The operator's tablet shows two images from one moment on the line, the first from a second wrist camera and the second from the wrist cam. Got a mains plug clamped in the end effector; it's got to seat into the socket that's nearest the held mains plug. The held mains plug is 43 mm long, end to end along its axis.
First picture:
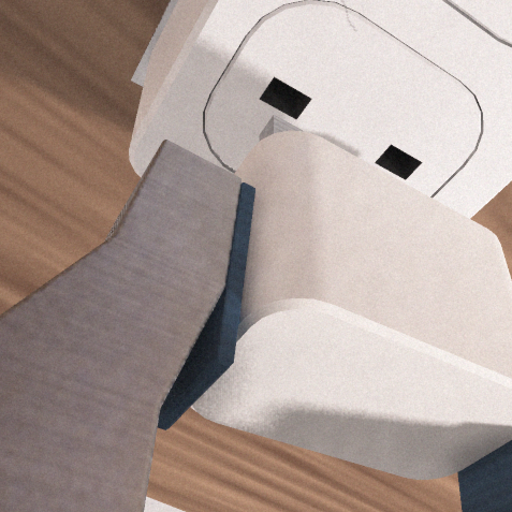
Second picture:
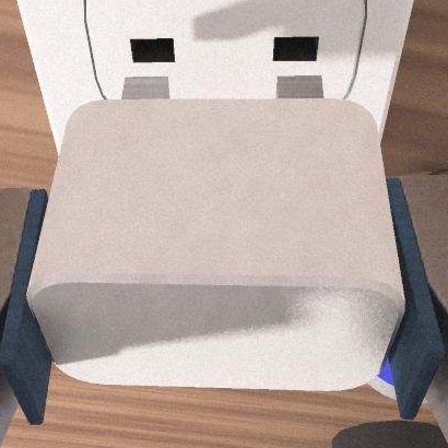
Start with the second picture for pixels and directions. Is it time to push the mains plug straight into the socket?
Yes. It's lined up and straight, so push it straight in.
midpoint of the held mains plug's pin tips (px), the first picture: [347, 166]
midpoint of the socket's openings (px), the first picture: [344, 132]
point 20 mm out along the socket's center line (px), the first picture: [353, 217]
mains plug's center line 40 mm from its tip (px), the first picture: [370, 385]
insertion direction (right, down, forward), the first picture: [-0.05, -0.78, 0.63]
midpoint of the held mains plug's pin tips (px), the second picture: [222, 84]
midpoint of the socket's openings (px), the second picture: [223, 50]
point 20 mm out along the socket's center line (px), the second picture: [220, 139]
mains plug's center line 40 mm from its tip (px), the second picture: [213, 316]
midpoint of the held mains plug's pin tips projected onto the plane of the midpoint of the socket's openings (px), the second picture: [223, 49]
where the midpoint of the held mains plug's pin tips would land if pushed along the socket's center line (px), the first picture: [344, 132]
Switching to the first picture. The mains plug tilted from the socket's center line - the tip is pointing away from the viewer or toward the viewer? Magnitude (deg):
0°
